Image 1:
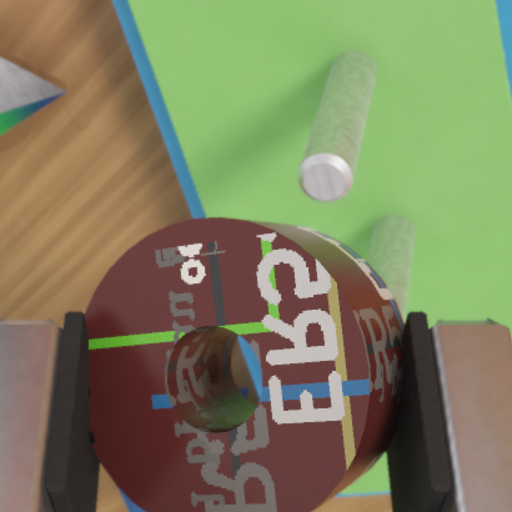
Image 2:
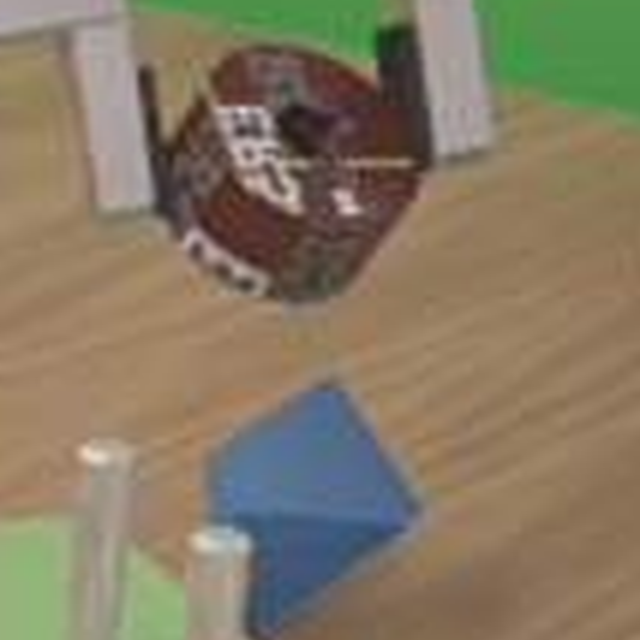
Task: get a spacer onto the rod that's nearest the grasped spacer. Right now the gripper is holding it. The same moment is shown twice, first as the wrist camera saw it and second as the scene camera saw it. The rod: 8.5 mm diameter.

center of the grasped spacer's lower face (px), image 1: [273, 364]
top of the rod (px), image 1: [324, 181]
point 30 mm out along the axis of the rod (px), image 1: [293, 293]
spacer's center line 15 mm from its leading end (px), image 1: [217, 378]
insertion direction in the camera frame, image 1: [0.21, -0.59, 0.78]
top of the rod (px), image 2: [221, 535]
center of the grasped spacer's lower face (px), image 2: [260, 212]
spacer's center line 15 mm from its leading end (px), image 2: [308, 141]
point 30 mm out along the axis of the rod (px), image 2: [244, 334]
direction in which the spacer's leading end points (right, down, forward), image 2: [-0.31, 0.53, 0.79]
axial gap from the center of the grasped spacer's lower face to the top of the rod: 48.6 mm
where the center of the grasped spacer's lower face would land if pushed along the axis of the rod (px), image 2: [222, 543]
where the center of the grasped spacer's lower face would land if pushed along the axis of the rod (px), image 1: [328, 163]

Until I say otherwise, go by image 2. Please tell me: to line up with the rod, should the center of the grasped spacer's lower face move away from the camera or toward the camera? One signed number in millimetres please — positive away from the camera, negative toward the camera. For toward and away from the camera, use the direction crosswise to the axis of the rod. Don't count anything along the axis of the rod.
3.2

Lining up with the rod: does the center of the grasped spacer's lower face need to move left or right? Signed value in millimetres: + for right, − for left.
-0.3

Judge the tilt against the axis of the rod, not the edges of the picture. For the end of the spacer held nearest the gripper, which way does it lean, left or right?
right

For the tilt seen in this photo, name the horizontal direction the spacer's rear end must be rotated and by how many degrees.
Left, 20.5°

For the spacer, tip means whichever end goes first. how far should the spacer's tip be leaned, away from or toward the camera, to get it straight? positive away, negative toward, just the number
-28.2°

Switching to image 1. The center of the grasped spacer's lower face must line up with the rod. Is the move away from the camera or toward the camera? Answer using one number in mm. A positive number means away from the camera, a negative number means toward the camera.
3.2

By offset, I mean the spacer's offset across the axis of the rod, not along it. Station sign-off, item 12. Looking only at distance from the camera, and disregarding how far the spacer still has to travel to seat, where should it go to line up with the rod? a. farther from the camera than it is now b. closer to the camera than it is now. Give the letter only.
a
